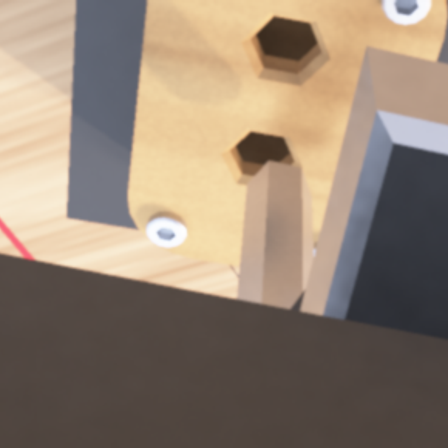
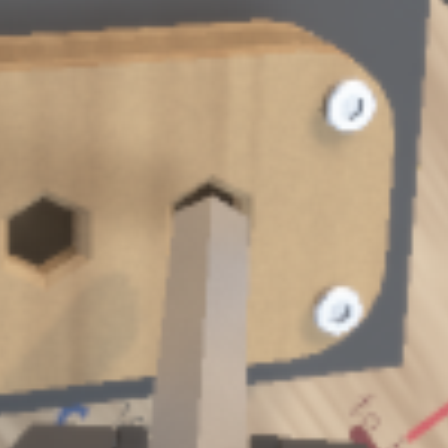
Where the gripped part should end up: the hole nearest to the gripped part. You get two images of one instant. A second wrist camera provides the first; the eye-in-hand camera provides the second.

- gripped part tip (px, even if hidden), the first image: (279, 189)
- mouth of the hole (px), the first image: (262, 160)
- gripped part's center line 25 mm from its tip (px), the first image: (276, 287)
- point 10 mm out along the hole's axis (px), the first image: (257, 217)
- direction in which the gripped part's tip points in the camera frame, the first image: [-0.01, -0.56, 0.83]
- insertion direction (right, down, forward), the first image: [0.03, -0.81, 0.59]
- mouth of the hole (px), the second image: (209, 224)
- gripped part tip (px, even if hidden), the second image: (209, 232)
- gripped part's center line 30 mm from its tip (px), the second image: (201, 384)
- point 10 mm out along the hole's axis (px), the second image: (243, 261)
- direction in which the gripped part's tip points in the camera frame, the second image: [0.06, -0.39, 0.92]
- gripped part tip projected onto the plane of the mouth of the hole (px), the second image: (186, 206)
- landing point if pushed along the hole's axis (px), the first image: (282, 148)
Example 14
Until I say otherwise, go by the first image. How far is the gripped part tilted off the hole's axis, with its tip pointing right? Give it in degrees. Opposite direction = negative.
-1
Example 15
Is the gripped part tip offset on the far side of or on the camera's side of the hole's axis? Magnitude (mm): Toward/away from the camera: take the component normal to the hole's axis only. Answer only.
camera's side, 2 mm
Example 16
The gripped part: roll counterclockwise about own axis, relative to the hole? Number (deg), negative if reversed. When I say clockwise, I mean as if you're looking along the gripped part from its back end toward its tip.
-1
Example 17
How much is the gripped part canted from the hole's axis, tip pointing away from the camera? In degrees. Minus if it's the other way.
20
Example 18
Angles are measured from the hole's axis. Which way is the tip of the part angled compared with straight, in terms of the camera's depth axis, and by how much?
Away from the camera, 20°
